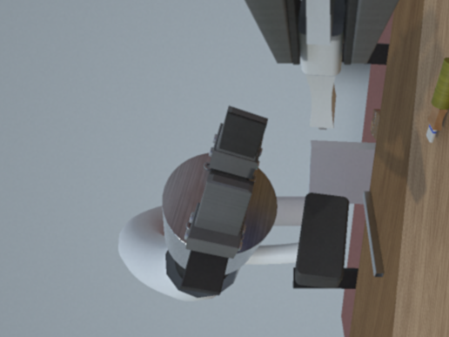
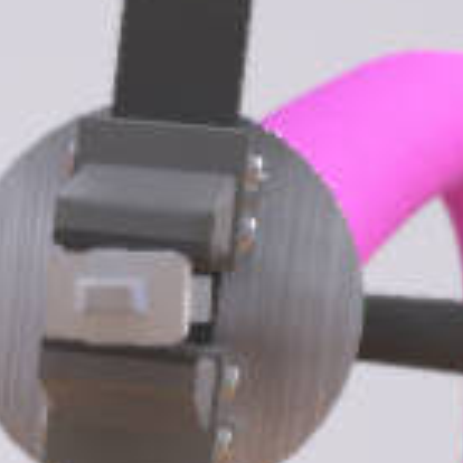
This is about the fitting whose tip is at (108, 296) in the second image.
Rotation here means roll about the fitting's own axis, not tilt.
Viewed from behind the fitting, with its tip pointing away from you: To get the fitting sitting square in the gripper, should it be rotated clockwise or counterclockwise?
counterclockwise
